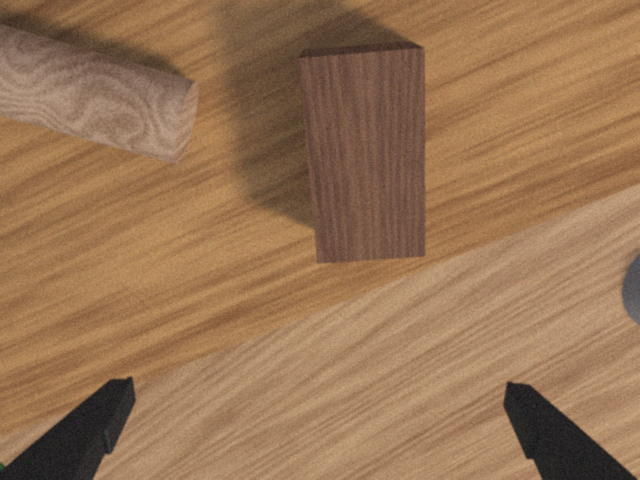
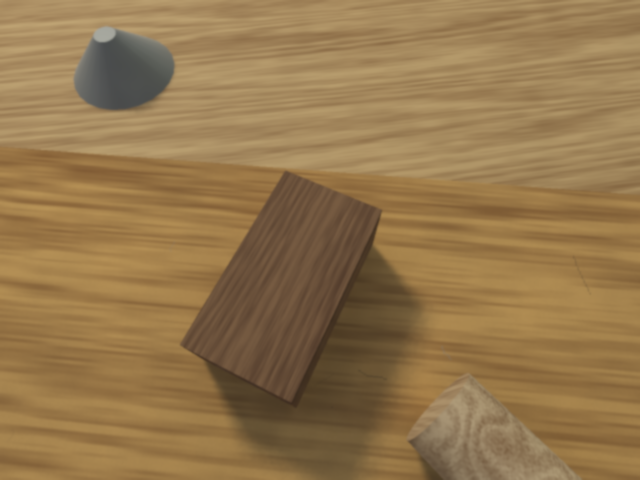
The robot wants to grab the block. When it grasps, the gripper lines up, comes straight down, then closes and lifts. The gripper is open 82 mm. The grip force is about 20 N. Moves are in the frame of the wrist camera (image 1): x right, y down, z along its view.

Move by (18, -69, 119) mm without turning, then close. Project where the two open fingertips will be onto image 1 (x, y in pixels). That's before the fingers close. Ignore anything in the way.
(266, 158) and (454, 160)

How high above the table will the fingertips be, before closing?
20 mm

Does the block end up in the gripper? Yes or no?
Yes

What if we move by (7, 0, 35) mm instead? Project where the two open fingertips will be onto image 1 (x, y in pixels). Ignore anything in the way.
(201, 355) and (489, 359)

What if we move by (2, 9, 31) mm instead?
(180, 392) and (475, 395)
